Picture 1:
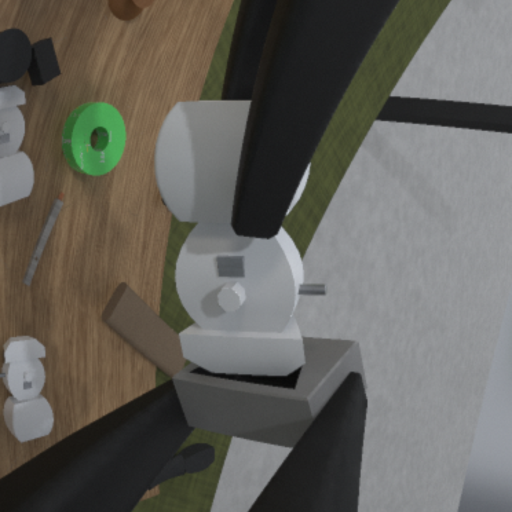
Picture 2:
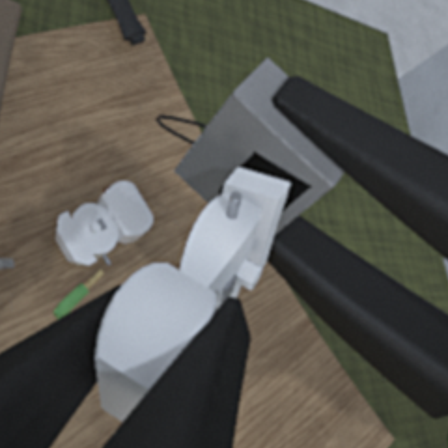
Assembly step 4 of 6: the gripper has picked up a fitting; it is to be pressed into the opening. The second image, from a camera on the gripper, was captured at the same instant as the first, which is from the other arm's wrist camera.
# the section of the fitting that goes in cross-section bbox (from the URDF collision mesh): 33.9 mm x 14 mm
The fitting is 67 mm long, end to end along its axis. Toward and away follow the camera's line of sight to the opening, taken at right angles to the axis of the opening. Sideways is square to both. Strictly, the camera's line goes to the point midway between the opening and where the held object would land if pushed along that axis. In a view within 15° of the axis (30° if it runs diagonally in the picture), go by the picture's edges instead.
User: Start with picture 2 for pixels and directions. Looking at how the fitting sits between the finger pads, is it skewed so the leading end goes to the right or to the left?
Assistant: right
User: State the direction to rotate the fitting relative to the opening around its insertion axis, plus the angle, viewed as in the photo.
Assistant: clockwise, 19°
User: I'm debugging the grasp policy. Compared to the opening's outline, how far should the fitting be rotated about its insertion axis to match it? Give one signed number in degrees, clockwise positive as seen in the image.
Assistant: 19°
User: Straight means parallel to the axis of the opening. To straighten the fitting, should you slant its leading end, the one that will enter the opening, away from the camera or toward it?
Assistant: toward
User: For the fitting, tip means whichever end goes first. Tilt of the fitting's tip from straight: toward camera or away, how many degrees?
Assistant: Away, 6°
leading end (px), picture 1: (251, 366)
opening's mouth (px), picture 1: (252, 366)
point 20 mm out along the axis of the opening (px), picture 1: (236, 296)
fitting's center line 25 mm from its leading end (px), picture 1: (239, 276)
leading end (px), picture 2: (262, 199)
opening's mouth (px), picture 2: (257, 193)
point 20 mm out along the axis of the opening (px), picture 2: (218, 245)
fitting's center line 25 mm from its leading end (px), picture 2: (216, 263)
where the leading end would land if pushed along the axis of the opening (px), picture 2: (265, 196)
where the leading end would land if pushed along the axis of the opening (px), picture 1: (253, 370)
